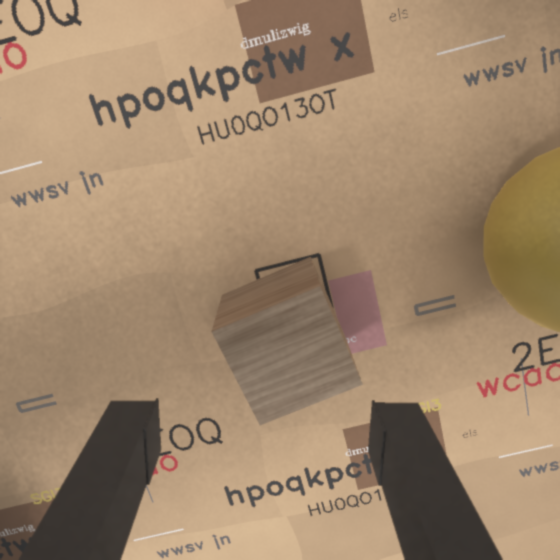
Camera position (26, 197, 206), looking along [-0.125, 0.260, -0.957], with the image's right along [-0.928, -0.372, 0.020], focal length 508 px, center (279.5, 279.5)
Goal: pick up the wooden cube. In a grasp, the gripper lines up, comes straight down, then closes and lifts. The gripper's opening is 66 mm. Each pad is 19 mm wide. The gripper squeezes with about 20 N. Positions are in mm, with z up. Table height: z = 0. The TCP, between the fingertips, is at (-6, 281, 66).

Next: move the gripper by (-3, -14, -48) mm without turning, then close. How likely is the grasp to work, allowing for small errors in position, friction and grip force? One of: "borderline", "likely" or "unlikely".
likely

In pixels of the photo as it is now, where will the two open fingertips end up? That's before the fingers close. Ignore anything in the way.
(202, 330) and (367, 331)
